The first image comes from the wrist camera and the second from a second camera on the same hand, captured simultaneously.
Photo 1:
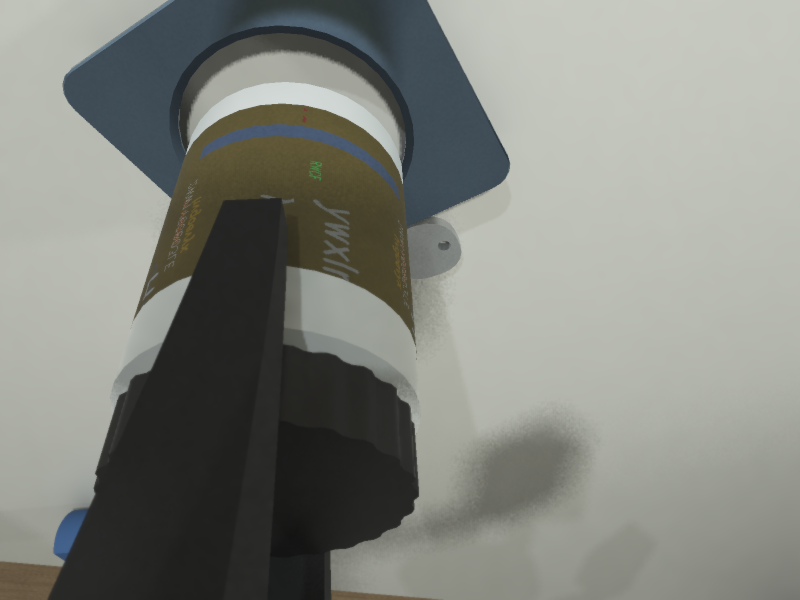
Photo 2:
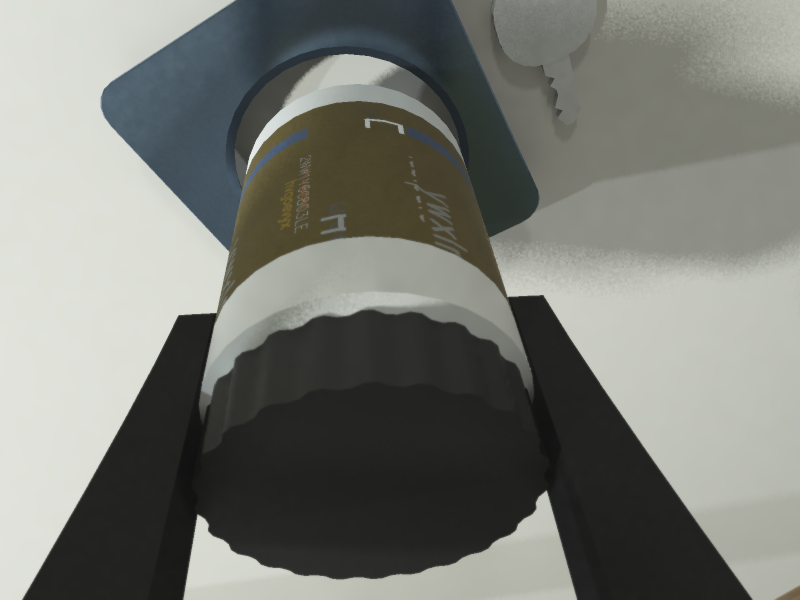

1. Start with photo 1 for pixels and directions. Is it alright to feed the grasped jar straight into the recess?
Yes. It's lined up and straight, so push it straight in.
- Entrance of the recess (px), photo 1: (294, 144)
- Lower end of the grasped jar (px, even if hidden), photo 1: (297, 175)
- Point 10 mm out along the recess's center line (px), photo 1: (291, 169)
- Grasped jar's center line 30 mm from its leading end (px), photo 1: (288, 262)
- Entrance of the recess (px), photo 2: (349, 169)
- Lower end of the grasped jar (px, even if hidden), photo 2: (357, 186)
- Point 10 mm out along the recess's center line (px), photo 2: (350, 190)
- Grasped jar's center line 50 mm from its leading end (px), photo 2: (365, 335)
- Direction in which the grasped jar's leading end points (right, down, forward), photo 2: [-0.08, -0.66, 0.75]
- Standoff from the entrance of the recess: 10 mm
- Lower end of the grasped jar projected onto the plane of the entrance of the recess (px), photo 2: (356, 164)
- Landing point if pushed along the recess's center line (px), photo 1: (300, 150)

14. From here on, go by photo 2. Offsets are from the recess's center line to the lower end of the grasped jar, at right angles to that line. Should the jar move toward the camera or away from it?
away

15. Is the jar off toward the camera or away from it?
toward
